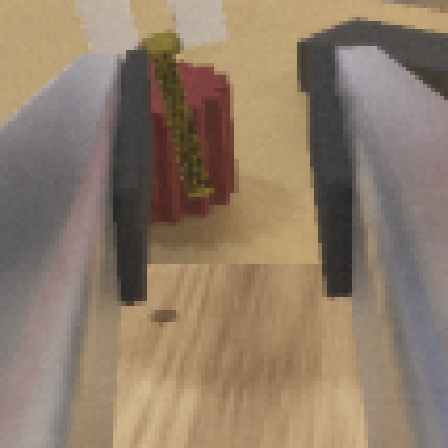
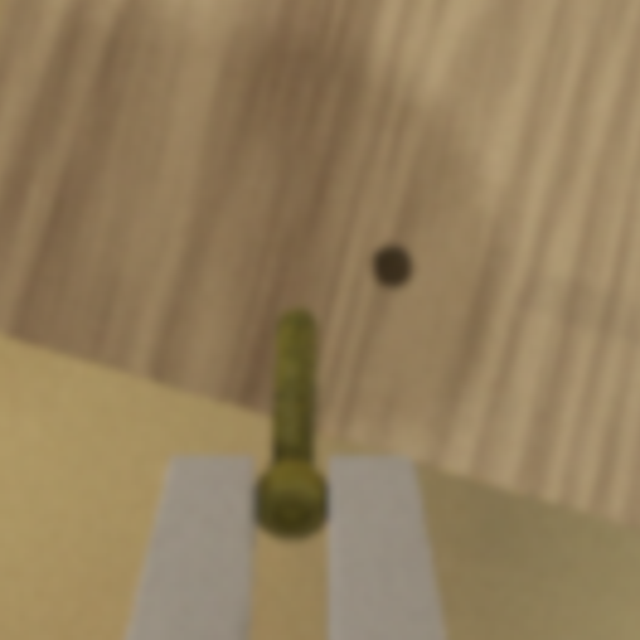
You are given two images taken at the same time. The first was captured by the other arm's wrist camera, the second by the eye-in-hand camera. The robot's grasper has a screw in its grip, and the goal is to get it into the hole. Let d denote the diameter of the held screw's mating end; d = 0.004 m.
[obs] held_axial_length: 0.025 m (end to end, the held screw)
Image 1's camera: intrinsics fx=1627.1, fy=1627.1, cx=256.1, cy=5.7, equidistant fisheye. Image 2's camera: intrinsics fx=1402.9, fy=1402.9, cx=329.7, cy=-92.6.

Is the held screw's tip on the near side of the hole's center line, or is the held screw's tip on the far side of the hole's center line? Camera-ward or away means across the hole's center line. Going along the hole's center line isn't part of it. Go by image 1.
Far side
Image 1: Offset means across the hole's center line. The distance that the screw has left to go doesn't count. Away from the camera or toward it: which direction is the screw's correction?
Toward the camera.
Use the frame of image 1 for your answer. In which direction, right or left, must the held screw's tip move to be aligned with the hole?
Left
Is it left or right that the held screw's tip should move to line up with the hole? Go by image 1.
Left
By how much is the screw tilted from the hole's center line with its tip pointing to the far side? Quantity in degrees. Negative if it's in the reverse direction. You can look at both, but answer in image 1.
-30
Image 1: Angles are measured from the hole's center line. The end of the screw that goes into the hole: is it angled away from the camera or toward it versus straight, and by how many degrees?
Toward the camera, 30°
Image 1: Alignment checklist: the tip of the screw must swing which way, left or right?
left
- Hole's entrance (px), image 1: [163, 316]
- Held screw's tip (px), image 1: [199, 194]
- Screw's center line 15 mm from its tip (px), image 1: [174, 99]
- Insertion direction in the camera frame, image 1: [0.05, 0.96, 0.28]
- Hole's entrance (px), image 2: [391, 266]
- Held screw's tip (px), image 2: [297, 323]
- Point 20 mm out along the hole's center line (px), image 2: [366, 281]
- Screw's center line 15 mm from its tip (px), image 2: [294, 430]
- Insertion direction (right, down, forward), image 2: [0.16, 0.18, 0.97]
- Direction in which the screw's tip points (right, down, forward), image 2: [0.00, -0.35, 0.94]
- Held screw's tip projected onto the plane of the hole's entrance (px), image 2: [326, 306]
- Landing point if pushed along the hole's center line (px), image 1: [206, 298]
